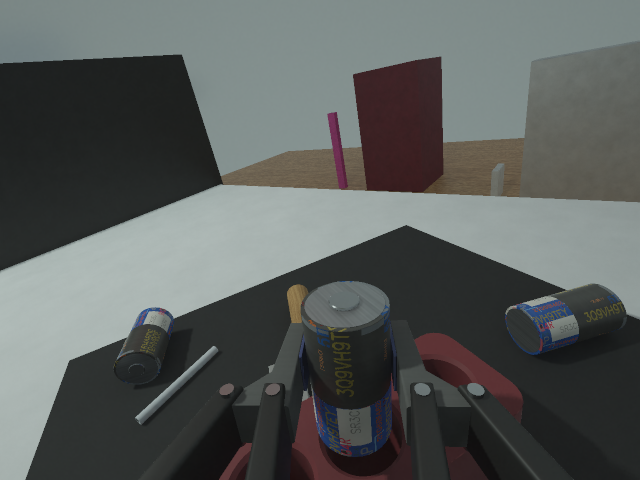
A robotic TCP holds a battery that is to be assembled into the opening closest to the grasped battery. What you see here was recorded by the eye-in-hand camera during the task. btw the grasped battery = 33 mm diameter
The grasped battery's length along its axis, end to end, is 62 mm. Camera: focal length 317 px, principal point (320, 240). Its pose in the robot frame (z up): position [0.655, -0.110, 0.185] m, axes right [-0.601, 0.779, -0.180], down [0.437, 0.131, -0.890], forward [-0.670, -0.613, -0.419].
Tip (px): (353, 419)
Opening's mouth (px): (361, 430)
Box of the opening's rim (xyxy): [322, 396, 401, 473]
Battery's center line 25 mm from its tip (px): (350, 376)
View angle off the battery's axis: 38°
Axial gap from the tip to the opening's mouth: 9.0 mm
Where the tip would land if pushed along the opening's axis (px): (356, 432)
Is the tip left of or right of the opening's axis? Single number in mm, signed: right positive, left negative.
-2.5
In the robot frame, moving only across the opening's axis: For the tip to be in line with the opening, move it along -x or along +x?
-x
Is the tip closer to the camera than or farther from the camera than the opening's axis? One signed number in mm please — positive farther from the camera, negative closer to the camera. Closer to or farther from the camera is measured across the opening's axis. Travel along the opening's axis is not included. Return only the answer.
-0.6
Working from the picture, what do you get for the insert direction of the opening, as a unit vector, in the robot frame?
[0.00, 0.00, -1.00]
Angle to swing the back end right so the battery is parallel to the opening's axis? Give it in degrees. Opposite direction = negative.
-5
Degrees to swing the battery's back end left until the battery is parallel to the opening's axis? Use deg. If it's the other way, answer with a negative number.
+5
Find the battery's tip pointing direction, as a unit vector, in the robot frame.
[0.10, -0.03, -0.99]
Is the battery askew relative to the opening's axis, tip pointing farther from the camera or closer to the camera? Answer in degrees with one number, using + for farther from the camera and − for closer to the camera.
-3
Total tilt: 6°
